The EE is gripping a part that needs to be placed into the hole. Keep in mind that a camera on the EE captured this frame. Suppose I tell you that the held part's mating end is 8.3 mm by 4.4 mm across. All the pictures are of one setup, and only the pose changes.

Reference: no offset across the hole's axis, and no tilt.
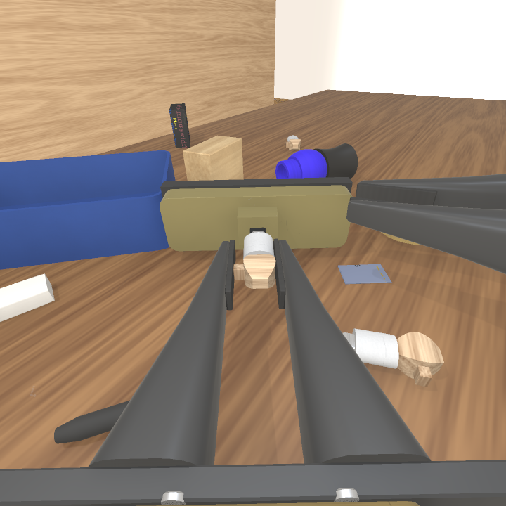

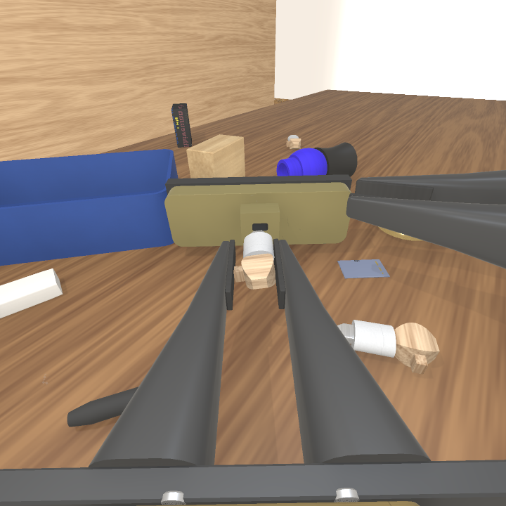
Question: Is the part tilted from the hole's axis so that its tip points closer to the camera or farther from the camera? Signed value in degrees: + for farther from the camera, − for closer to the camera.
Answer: 0.0

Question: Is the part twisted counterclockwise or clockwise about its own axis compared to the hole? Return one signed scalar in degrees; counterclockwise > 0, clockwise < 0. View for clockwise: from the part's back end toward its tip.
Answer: 7.6

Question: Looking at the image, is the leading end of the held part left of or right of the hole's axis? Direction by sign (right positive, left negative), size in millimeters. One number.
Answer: -1.6

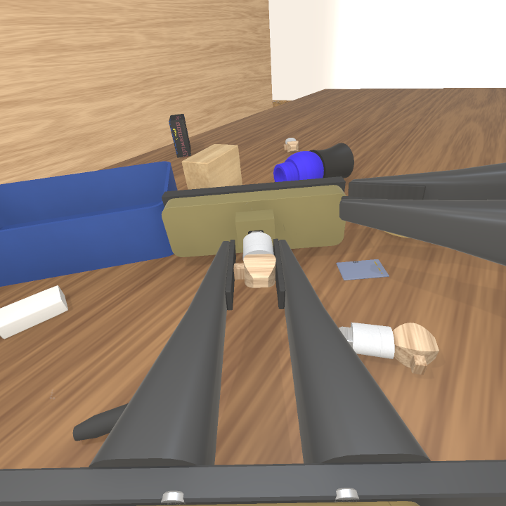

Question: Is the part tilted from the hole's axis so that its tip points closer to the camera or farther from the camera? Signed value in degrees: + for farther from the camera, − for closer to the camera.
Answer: 1.0

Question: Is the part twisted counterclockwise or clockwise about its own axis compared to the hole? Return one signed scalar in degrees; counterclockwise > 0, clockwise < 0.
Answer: -3.5

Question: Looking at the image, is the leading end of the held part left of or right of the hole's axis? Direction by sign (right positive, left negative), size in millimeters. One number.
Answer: 0.5

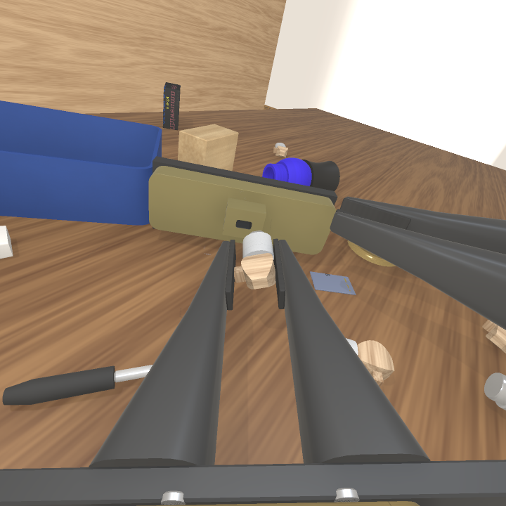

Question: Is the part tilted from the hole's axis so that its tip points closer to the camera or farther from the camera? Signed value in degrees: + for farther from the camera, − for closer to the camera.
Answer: 0.3

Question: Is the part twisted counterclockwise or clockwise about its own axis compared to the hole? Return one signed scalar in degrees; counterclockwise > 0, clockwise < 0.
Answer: 22.4

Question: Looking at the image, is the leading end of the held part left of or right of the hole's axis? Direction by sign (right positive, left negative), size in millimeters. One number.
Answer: 7.1

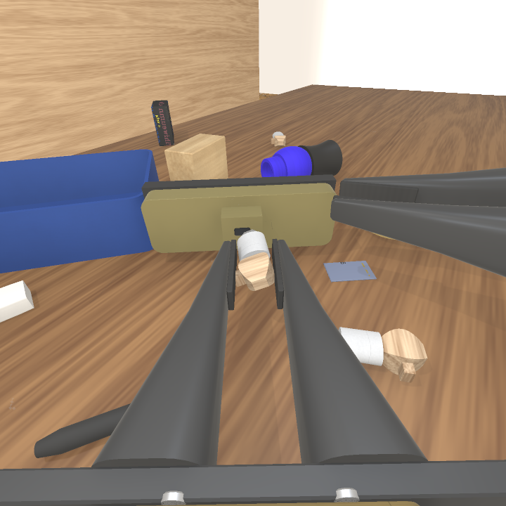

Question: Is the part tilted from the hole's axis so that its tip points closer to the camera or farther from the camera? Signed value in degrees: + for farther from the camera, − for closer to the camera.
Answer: -0.2

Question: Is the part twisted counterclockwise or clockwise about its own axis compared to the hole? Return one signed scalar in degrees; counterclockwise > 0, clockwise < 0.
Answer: 17.4

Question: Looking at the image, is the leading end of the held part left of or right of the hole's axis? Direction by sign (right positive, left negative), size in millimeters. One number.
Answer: 3.7

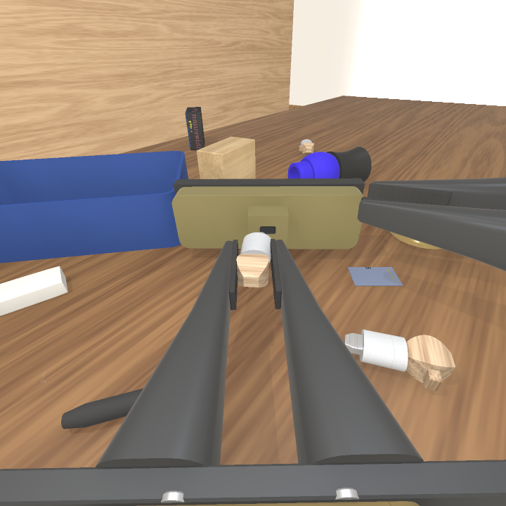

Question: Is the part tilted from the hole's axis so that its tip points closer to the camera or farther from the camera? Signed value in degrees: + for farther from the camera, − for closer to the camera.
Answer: 1.2

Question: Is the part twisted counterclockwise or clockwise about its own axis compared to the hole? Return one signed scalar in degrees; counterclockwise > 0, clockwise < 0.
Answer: 0.0

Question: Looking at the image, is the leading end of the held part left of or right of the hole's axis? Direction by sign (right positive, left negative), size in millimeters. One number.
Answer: -5.1

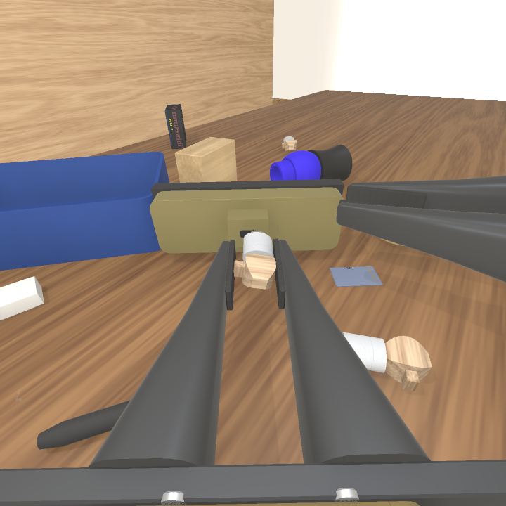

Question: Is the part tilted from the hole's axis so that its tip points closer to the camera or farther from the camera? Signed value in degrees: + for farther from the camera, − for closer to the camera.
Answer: 0.0

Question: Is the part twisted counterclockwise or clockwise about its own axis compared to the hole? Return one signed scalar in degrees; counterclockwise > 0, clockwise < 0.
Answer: -10.5

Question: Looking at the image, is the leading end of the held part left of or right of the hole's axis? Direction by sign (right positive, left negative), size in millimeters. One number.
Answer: 5.1

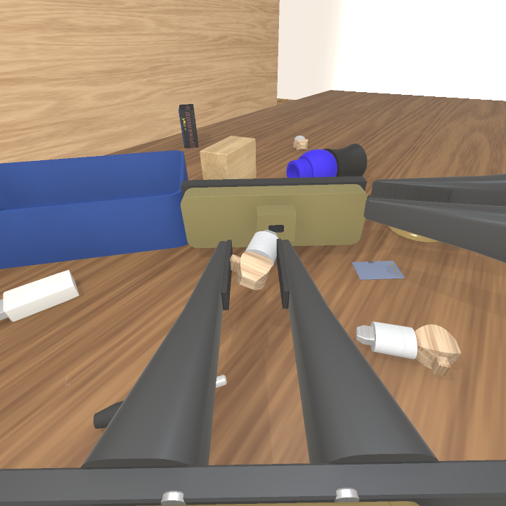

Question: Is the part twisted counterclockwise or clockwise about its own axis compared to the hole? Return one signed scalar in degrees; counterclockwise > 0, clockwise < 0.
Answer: -14.9

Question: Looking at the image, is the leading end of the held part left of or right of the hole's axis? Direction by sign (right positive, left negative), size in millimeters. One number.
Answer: -3.3
